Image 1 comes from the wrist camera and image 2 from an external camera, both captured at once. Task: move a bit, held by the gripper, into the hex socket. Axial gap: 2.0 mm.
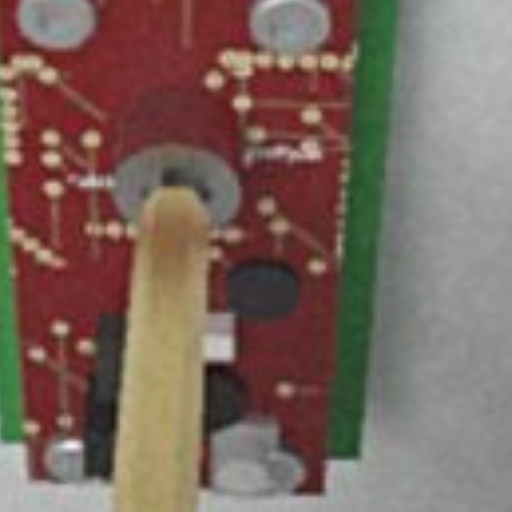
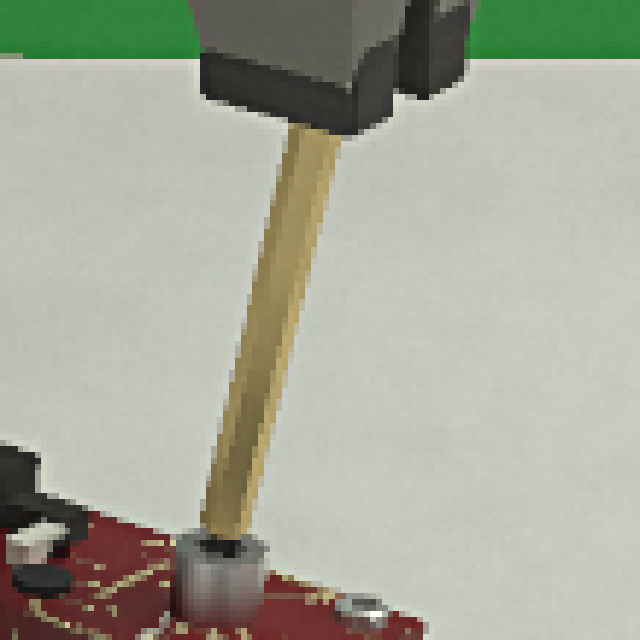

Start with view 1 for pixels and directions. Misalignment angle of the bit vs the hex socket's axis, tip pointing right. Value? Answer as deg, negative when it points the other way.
0
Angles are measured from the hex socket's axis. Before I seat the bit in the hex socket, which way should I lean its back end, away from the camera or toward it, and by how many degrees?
Away from the camera, by 7 degrees.
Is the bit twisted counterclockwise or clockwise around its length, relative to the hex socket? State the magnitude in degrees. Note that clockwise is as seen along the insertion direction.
0 degrees
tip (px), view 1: (174, 211)
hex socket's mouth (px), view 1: (176, 193)
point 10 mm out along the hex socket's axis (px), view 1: (170, 280)
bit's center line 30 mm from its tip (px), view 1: (156, 474)
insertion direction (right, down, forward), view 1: [0.08, -0.57, 0.82]
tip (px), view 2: (223, 529)
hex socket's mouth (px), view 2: (222, 547)
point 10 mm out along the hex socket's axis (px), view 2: (231, 463)
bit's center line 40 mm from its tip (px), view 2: (298, 205)
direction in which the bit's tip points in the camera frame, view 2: [-0.24, 0.92, 0.32]
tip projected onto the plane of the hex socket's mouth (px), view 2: (221, 546)
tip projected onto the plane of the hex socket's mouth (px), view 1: (175, 194)
